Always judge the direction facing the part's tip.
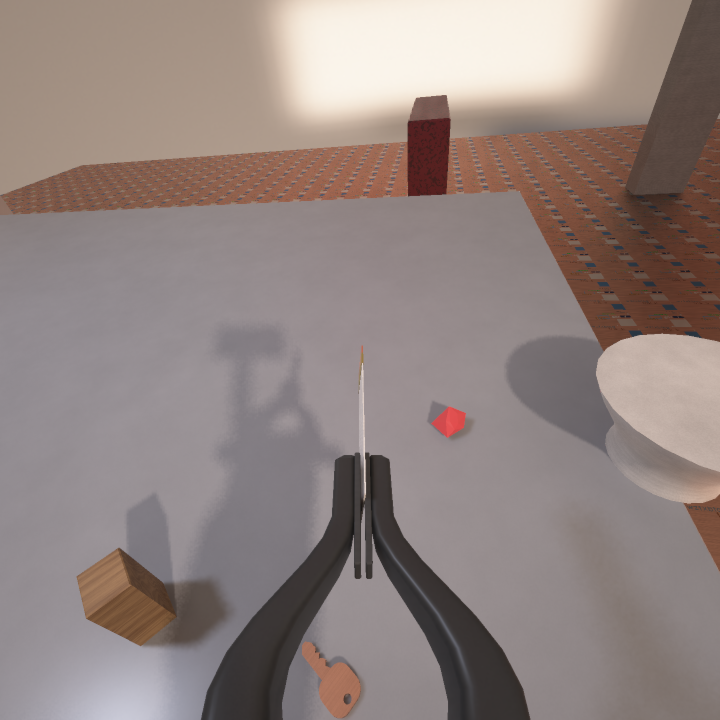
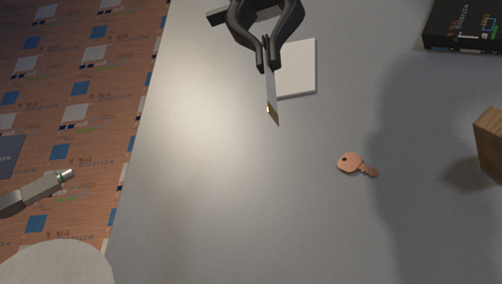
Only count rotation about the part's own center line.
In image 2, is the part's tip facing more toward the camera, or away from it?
toward

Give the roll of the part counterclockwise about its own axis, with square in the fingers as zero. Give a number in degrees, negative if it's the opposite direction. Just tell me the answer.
5
